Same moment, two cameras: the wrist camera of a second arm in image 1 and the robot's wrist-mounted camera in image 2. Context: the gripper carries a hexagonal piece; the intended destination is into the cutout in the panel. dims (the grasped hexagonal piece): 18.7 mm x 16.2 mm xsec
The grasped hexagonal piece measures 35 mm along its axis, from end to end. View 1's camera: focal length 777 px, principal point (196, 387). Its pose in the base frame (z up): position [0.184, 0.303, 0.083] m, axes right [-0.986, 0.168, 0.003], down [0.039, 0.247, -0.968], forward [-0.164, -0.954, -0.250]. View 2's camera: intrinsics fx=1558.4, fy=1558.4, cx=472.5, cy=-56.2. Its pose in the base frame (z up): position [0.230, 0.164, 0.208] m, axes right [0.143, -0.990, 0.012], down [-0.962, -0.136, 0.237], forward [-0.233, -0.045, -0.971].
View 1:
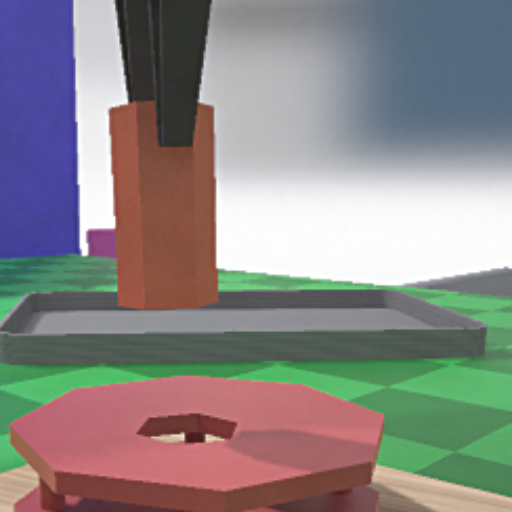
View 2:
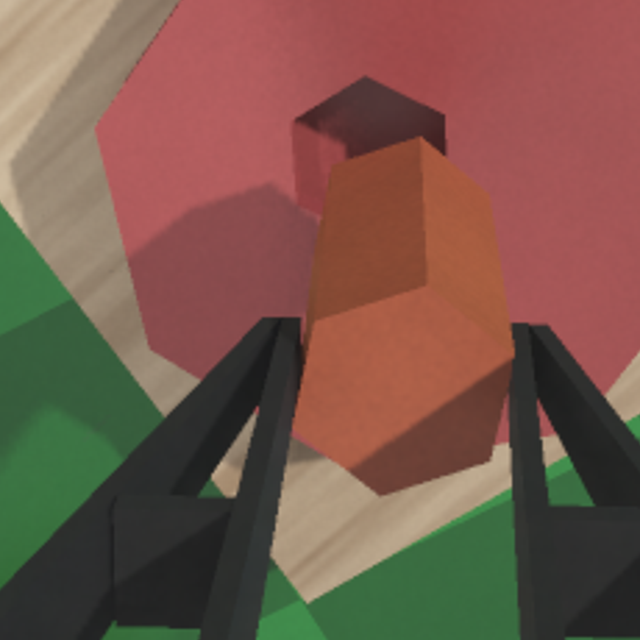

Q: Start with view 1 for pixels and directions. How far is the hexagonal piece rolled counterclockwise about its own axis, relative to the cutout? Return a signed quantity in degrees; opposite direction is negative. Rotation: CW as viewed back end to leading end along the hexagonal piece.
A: -15
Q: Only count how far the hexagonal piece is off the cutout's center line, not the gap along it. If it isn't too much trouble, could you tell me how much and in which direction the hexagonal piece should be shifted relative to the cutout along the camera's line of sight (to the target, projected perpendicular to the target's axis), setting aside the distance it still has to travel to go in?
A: 3.6 mm toward the camera
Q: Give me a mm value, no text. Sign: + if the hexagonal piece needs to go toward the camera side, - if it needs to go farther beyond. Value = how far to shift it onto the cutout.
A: 3.6
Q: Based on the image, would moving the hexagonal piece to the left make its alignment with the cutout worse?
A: Yes
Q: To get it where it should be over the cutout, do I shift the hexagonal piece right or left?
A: right
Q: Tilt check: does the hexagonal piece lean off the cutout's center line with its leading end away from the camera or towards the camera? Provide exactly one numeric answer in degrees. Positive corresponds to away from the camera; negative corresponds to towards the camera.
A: -2
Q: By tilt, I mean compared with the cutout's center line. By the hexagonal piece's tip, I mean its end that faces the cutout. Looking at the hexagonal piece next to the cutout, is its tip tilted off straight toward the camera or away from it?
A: Its tip is tilted off toward the camera.
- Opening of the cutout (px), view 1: (188, 428)
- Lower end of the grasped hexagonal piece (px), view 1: (168, 303)
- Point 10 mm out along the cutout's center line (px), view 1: (188, 376)
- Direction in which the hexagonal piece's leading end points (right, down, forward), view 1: [0.03, 0.97, 0.22]
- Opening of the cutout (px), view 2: (370, 159)
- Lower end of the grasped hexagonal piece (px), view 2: (401, 222)
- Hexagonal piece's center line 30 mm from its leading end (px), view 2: (403, 363)
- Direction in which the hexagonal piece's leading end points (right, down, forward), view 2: [-0.05, -0.21, 0.98]
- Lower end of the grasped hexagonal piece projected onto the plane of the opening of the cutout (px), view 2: (408, 140)
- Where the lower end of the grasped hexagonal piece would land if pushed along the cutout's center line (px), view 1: (169, 422)
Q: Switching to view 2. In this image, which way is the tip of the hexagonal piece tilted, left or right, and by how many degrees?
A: Left, 2 degrees
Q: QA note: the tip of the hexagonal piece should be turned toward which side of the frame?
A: Right
